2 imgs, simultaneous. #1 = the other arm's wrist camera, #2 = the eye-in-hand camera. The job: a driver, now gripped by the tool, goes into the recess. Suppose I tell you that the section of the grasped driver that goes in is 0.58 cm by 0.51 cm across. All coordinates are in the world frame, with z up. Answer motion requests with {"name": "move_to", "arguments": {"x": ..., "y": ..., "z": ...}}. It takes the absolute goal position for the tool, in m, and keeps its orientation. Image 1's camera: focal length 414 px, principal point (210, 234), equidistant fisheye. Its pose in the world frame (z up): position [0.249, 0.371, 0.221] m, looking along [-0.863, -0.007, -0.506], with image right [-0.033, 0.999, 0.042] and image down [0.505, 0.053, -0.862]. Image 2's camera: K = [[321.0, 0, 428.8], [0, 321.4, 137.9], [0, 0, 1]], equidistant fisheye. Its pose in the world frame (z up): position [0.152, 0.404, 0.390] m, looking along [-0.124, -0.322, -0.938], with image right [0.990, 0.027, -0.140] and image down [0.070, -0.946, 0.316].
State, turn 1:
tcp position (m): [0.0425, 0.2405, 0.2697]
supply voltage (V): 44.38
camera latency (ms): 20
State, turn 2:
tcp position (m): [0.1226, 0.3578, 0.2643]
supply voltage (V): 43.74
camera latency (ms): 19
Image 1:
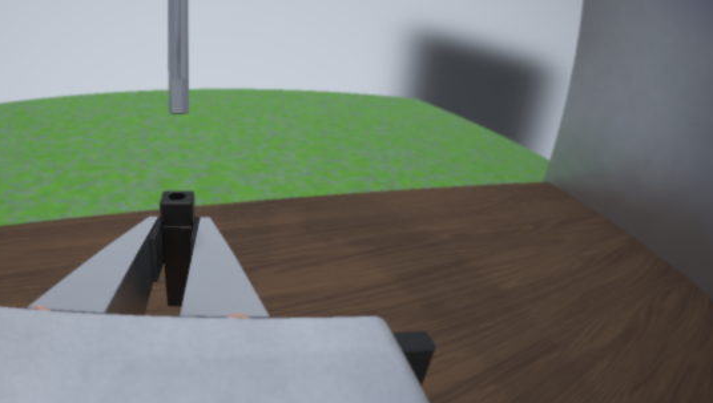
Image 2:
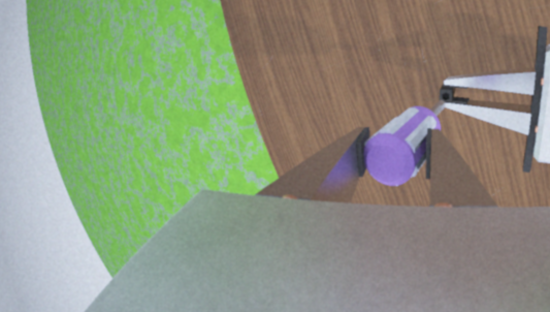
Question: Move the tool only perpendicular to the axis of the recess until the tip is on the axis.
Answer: {"name": "move_to", "arguments": {"x": 0.1230, "y": 0.3564, "z": 0.2642}}

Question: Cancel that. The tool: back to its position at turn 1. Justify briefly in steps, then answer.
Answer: Now at [0.1226, 0.3578, 0.2643]
Move by [-0.0801, -0.1173, 0.0054]
x: 0.1226 - 0.0801 = 0.0425
y: 0.3578 - 0.1173 = 0.2405
z: 0.2643 + 0.0054 = 0.2697
Final answer: {"name": "move_to", "arguments": {"x": 0.0425, "y": 0.2405, "z": 0.2697}}

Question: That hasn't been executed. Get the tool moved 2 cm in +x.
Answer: {"name": "move_to", "arguments": {"x": 0.1426, "y": 0.3578, "z": 0.2643}}

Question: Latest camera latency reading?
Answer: 19 ms
